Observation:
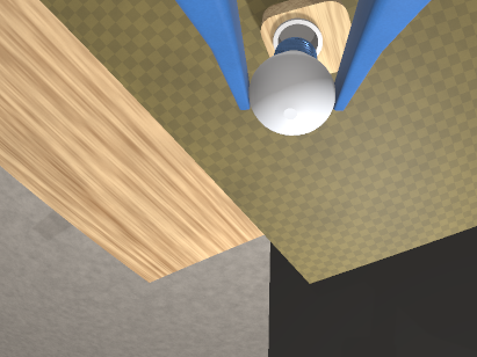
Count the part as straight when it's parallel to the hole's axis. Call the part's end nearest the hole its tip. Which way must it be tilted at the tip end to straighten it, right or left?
left
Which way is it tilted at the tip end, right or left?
right
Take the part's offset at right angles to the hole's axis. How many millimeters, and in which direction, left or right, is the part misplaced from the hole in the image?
3 mm, left
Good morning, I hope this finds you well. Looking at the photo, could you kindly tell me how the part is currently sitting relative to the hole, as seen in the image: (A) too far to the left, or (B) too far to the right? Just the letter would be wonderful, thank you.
A
